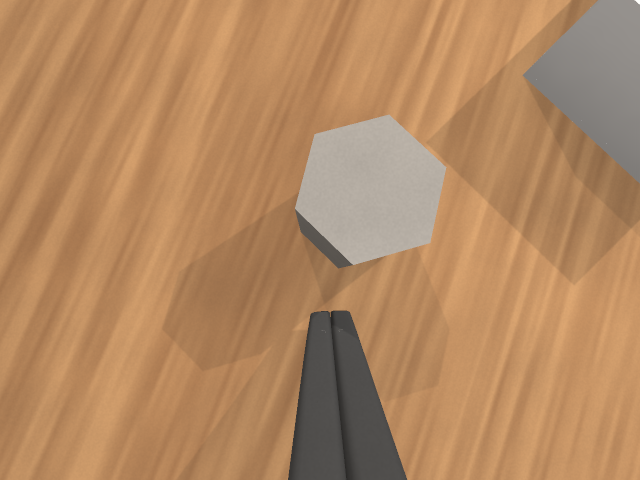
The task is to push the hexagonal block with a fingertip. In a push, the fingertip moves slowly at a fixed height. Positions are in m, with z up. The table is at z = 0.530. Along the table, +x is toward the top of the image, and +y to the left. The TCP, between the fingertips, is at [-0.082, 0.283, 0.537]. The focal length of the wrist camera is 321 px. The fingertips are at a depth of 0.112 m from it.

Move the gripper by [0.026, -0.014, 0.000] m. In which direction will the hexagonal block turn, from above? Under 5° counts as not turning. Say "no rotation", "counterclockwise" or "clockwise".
counterclockwise

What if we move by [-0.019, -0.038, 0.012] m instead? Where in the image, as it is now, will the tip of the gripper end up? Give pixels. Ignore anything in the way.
[456, 385]

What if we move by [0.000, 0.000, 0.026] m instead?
[335, 329]
